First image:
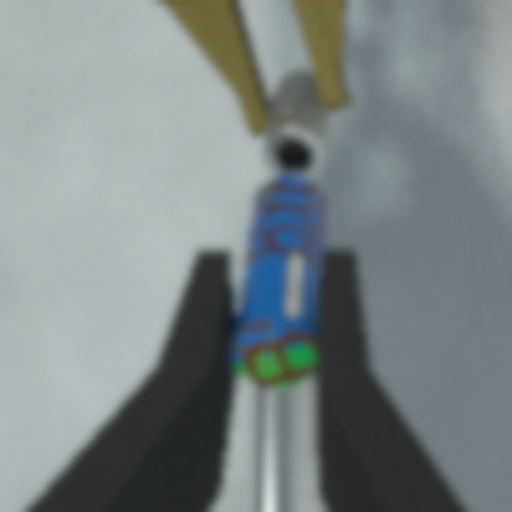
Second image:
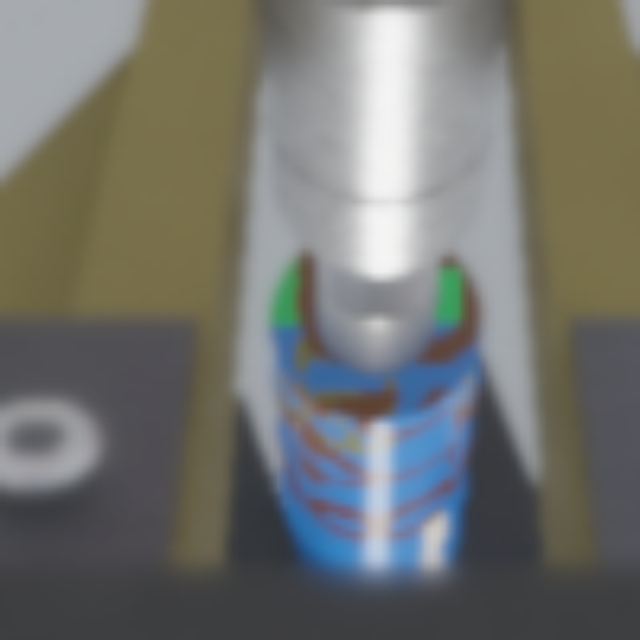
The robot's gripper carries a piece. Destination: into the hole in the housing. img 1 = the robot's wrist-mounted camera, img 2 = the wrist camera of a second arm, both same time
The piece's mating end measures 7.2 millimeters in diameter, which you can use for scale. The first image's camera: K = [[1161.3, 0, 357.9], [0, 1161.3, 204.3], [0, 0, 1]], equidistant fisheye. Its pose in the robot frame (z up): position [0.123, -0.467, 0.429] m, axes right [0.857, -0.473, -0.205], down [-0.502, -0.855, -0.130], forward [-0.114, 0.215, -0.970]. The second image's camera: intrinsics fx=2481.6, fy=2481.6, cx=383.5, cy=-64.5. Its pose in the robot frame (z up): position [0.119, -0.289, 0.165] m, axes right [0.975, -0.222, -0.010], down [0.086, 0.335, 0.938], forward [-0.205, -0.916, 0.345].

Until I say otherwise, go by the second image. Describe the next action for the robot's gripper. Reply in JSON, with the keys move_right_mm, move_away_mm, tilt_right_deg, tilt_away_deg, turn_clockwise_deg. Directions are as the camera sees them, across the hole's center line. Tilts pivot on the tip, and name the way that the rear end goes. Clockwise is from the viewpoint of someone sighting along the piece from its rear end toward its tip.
{"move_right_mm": -0.1, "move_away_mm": -0.2, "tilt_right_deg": 0, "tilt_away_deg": 0, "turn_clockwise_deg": 0}
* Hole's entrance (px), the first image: (294, 156)
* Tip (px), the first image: (291, 188)
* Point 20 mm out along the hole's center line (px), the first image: (288, 208)
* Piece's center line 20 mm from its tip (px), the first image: (285, 247)
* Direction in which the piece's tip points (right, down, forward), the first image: [0.00, -0.48, 0.88]
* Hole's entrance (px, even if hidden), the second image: (379, 176)
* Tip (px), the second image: (377, 268)
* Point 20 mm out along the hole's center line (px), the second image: (375, 321)
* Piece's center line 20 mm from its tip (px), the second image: (374, 393)
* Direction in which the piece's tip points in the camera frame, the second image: [0.01, -0.52, -0.85]
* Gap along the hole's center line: 12.5 mm
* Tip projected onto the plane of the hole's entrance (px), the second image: (380, 173)
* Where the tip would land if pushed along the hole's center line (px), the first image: (295, 157)
